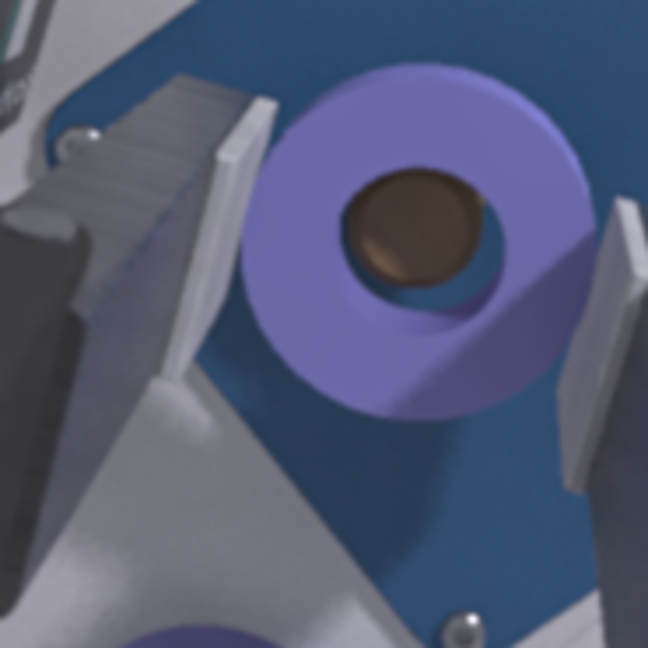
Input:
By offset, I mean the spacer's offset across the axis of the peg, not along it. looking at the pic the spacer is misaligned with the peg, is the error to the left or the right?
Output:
to the right
